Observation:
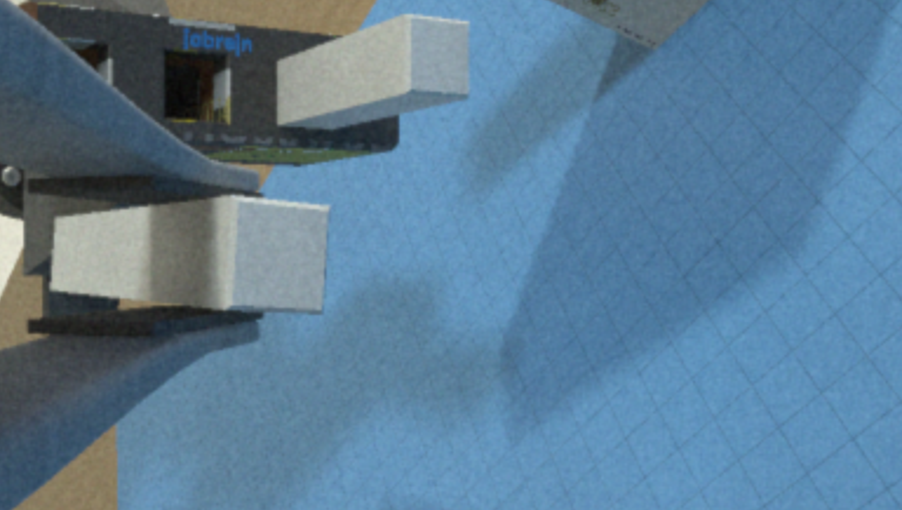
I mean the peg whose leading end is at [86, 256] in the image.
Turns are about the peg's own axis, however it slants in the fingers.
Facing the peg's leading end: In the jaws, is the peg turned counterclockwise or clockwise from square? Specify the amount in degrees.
counterclockwise, 4°

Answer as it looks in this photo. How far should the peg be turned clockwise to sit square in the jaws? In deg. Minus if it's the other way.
-4

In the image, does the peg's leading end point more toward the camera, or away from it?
away
